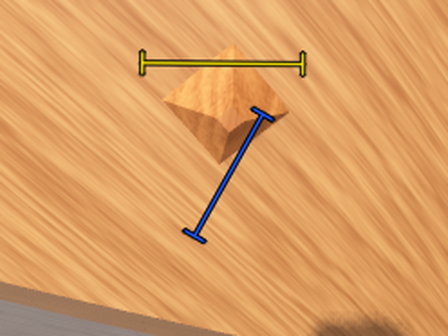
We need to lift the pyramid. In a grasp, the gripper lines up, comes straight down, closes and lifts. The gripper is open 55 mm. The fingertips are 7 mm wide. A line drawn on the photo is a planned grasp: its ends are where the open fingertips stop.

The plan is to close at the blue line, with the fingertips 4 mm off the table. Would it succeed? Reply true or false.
false
